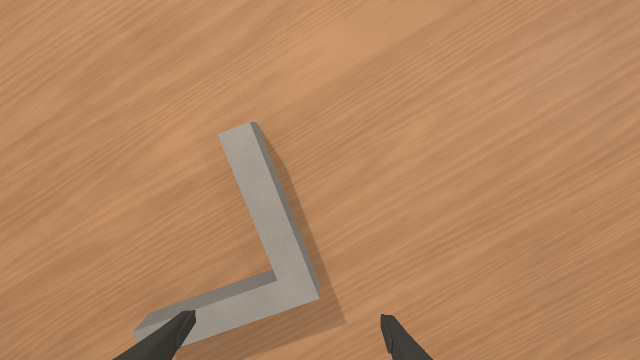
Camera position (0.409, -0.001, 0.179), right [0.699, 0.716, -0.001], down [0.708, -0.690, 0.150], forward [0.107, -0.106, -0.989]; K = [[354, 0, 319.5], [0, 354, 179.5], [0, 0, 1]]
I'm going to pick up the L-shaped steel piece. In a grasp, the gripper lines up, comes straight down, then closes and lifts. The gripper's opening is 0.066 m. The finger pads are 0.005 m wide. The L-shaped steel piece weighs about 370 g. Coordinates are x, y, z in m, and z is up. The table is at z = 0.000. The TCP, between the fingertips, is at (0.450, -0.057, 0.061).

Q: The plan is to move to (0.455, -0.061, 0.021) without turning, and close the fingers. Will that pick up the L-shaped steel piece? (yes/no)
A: no

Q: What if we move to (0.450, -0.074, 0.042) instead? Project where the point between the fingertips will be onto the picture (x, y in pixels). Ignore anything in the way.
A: (263, 320)

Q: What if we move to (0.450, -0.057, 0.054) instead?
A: (289, 307)
